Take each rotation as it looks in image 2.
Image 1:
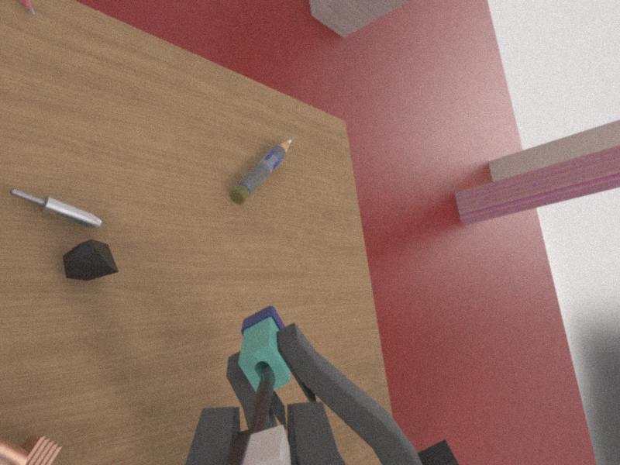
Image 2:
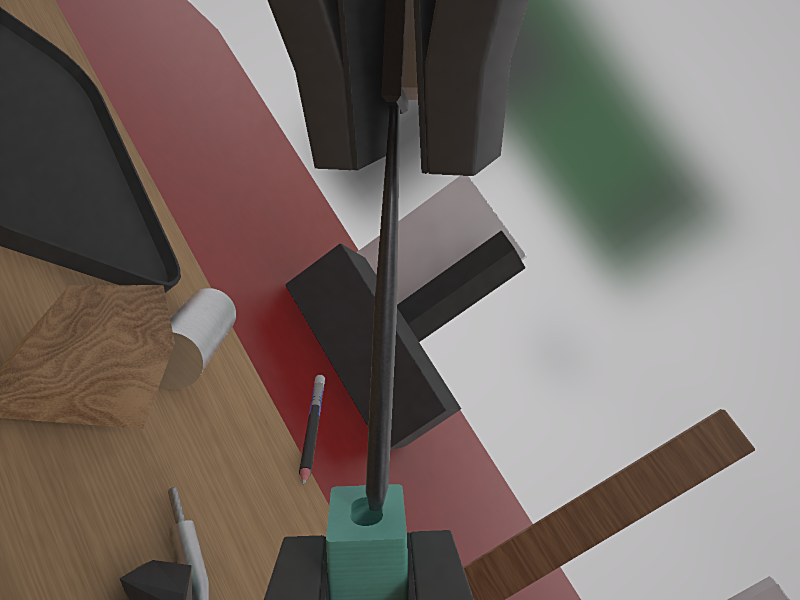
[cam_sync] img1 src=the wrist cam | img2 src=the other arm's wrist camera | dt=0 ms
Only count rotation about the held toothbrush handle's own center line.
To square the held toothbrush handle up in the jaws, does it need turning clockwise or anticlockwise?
Clockwise

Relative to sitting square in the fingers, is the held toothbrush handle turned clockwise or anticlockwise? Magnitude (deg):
15° anticlockwise

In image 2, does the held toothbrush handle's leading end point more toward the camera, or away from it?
Away
